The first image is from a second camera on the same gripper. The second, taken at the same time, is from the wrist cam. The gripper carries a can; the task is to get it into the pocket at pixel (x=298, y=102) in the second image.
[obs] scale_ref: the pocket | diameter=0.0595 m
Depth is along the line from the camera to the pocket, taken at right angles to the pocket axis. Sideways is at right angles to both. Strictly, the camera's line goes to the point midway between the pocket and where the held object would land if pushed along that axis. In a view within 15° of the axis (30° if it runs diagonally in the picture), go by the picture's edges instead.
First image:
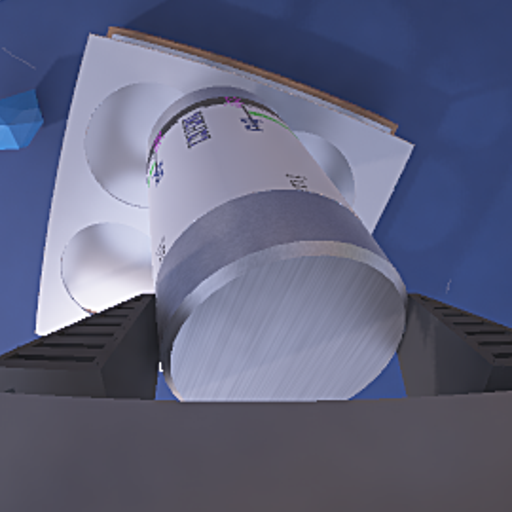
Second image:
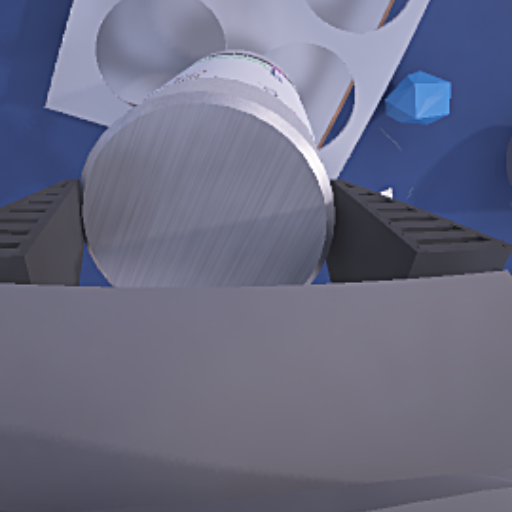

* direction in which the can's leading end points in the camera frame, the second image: [0.20, -0.36, 0.91]
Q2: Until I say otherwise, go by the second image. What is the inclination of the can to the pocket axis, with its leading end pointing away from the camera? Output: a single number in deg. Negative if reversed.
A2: 14
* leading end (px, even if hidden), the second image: (235, 115)
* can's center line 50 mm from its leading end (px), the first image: (240, 212)
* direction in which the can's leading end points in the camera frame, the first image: [-0.20, -0.65, 0.73]
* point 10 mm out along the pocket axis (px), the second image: (303, 110)
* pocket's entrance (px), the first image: (147, 147)
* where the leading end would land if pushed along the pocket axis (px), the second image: (231, 101)
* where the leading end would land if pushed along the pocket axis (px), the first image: (219, 143)
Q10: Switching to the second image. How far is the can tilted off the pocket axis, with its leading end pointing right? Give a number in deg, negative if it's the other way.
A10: 5
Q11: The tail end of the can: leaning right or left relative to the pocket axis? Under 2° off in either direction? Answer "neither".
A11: left
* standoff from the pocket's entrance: 17 mm
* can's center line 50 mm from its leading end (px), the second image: (226, 146)
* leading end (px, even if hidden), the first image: (217, 152)
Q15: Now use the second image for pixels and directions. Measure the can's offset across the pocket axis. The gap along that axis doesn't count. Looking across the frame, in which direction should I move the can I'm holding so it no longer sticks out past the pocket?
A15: To the right.
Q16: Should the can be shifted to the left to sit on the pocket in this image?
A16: No
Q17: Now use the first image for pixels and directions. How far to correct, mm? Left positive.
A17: 33 mm
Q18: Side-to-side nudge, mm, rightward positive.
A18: -33 mm
